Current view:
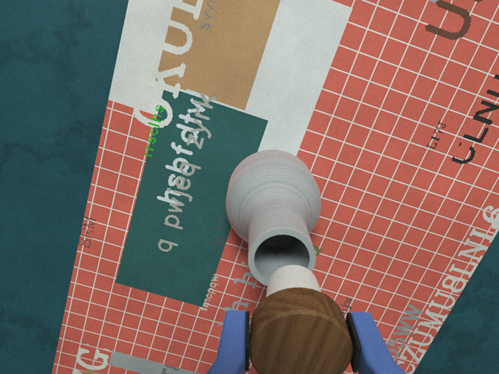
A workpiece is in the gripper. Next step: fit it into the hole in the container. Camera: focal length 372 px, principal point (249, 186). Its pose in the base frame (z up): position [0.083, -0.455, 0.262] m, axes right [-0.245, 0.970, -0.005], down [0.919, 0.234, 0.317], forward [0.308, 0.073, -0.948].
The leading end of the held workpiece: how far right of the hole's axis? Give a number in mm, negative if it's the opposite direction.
+2.9
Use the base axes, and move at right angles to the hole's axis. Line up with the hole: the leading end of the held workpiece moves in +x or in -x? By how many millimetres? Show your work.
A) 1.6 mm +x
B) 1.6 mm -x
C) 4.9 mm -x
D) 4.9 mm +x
Move right ≈ -2.9 mm, along [-0.41, 0.91, 0.00]
Move away from the camera ≈ -6.7 mm, along [0.91, 0.41, 0.00]
x: -2.9 × -0.41 + -6.7 × 0.91 = -4.9 mm
Final answer: C
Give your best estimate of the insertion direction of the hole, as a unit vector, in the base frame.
[0.00, 0.00, -1.00]
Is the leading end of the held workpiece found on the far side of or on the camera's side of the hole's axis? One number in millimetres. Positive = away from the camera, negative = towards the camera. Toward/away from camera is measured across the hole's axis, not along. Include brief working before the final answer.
Leading end at (292, 286), hole at (281, 259)
Gap along the axis ≈ 13.8 mm
Pushed straight in, it lands at (289, 270)
Its miss has a component of 12.0 px away from the camera
Scale that way ≈ 1.79 px/mm
Offset = 12.0 / 1.79 = 6.7 mm
Final answer: +6.7
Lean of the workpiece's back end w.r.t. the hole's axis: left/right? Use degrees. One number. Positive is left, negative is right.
+2
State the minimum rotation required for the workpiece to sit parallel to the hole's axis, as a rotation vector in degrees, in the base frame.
[-1, -2, 0]
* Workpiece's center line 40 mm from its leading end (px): (300, 353)
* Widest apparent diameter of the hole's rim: 56 px
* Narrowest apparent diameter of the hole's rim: 49 px
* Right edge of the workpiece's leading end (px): (317, 283)
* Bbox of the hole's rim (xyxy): [254, 234, 309, 283]
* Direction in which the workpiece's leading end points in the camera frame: [0.04, -0.35, 0.94]
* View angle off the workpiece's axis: 35°
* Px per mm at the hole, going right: 2.0
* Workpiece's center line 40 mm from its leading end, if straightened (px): (304, 350)
